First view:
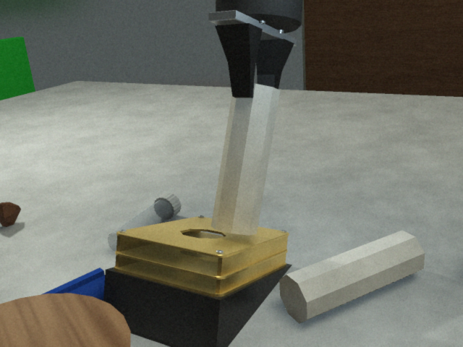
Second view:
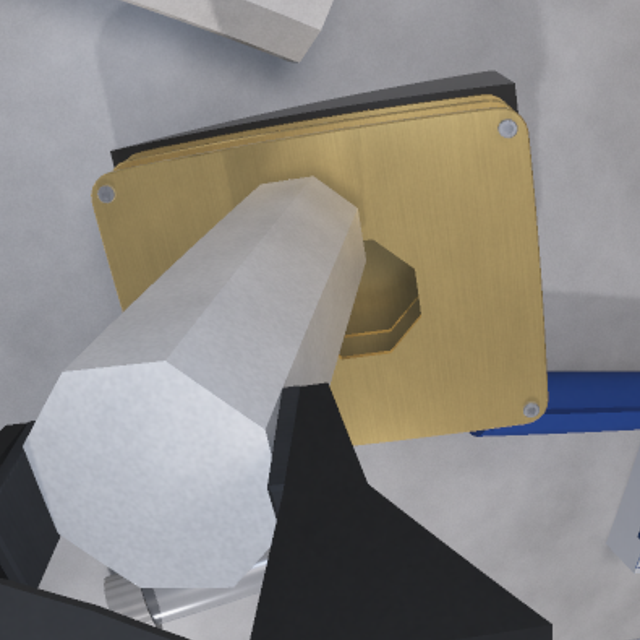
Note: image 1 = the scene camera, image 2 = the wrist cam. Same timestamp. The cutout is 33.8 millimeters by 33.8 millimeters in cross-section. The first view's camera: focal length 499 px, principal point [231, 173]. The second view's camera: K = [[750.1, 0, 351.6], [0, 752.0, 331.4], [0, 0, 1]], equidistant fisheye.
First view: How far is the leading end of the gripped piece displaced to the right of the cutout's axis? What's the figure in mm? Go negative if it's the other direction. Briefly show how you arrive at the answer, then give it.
Tip at [233, 229], cutout at [203, 233]
Gap along the axis ≈ 4.8 mm
Pushed straight in, it lands at [233, 235]
Its miss has a component of 30.3 px to the right
Scale that way ≈ 1.29 px/mm
Offset = 30.3 / 1.29 = 23.5 mm
Answer: 23.5
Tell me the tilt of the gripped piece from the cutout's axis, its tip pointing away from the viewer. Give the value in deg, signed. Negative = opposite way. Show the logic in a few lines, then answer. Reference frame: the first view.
If it were straight, the gripped piece would be seen about 79° from end-on
It's seen about 81° from end-on
Its tail end leans 81 - 79 = 2° away from the viewer, so its tip points toward the viewer
Answer: -2
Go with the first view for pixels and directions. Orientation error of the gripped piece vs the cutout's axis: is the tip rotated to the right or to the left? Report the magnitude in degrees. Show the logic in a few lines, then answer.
Tip at [233, 229]
50 mm back along its center line: [244, 166]
If it were straight, that would be at [239, 165]
The difference has a component of 4.9 px to the right
At about 1.3 px/mm, that's 4.9 / 1.3 = 3.8 mm
Its tail end leans asin(3.8 / 50) = 4° that way, so its tip points to the left
Answer: 4 deg left
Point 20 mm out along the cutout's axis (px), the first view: [205, 208]
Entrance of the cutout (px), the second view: [356, 301]
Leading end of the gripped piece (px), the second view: [298, 242]
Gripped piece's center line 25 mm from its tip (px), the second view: [280, 272]
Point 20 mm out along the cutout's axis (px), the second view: [353, 332]
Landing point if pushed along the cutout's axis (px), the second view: [300, 237]
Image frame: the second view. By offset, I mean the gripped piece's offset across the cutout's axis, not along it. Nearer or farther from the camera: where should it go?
farther
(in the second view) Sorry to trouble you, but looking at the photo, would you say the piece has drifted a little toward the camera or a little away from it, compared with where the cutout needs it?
toward
